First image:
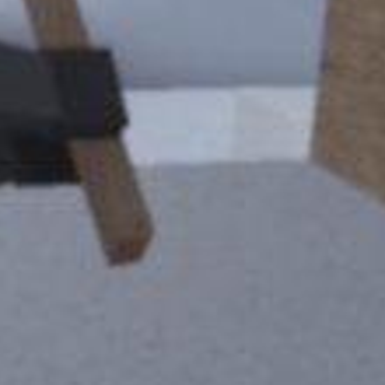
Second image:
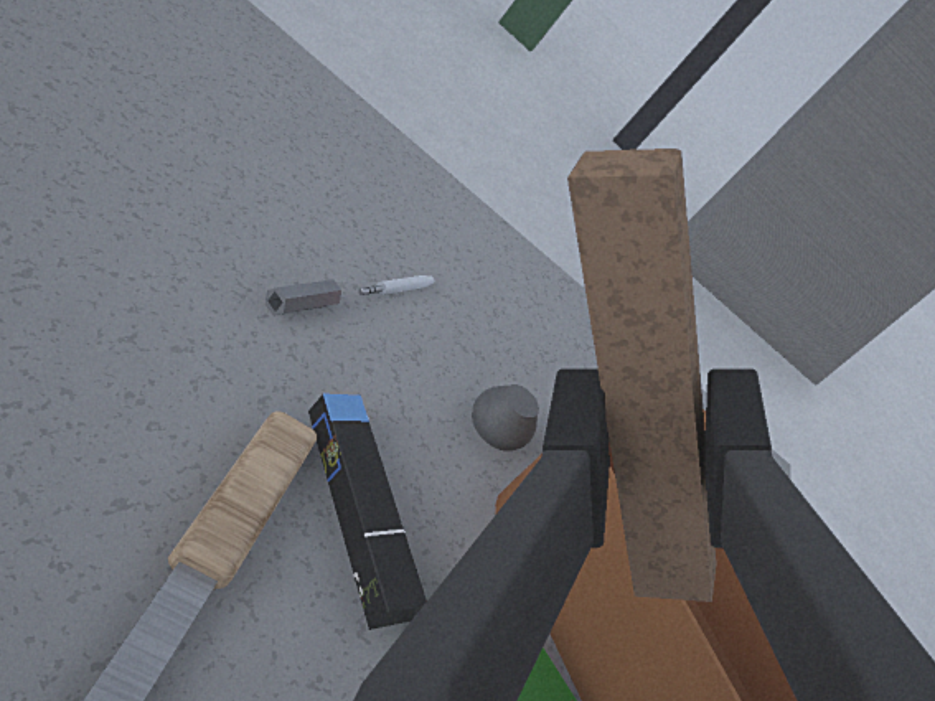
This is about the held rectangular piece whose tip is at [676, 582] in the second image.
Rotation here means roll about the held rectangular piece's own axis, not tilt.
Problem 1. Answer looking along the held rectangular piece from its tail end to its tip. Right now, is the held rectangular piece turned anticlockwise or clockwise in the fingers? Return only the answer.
Clockwise
